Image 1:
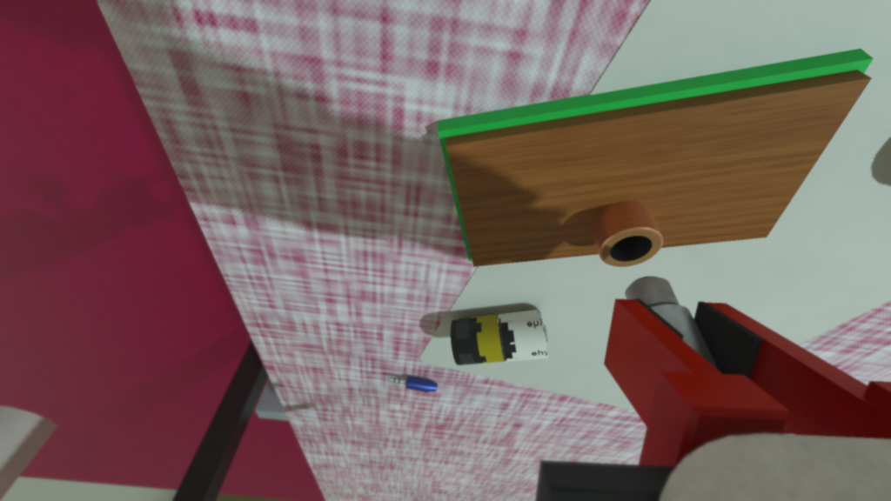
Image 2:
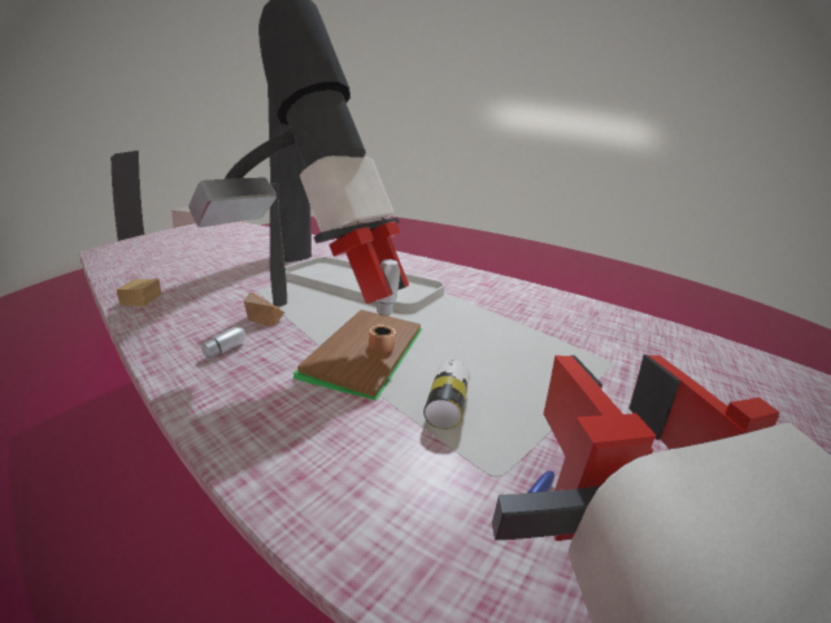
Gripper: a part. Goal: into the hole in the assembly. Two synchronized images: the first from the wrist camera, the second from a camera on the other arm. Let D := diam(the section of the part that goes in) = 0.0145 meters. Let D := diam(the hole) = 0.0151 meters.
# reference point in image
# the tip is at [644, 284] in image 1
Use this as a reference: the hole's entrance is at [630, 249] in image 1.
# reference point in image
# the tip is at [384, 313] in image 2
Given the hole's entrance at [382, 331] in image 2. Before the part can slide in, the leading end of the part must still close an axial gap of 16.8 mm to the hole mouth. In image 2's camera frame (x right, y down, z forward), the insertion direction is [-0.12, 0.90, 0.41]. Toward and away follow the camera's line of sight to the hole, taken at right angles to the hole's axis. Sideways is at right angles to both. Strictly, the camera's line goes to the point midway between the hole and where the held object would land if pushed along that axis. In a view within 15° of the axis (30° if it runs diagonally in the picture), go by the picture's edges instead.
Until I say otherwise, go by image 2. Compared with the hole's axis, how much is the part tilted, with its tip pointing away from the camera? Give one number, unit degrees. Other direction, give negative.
0
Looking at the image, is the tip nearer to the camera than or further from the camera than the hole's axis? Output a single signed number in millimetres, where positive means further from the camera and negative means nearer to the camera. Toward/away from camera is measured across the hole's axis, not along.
0
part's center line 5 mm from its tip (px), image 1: [649, 296]
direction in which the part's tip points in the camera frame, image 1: [0.03, -0.75, 0.66]
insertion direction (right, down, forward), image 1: [0.03, -0.75, 0.66]
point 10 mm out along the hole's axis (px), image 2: [383, 320]
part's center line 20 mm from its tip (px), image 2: [386, 291]
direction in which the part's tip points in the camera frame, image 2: [-0.13, 0.91, 0.40]
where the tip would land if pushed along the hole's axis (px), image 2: [382, 331]
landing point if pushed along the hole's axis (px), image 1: [630, 249]
